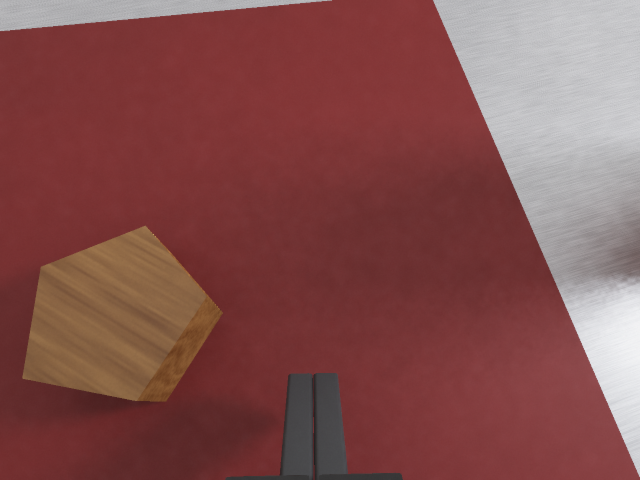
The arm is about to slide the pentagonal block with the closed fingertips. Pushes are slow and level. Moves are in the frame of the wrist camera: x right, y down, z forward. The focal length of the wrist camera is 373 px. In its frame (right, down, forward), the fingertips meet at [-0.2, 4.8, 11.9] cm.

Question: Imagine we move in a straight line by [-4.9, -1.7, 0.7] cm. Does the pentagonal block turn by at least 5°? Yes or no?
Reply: No

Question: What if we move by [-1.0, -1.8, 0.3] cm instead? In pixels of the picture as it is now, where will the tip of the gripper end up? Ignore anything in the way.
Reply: [282, 333]

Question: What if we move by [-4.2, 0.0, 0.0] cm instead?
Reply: [183, 390]

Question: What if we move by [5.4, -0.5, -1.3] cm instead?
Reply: [500, 390]

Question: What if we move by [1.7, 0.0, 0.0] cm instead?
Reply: [367, 390]

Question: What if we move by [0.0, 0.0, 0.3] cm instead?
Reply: [313, 386]

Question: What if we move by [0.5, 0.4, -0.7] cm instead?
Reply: [330, 412]
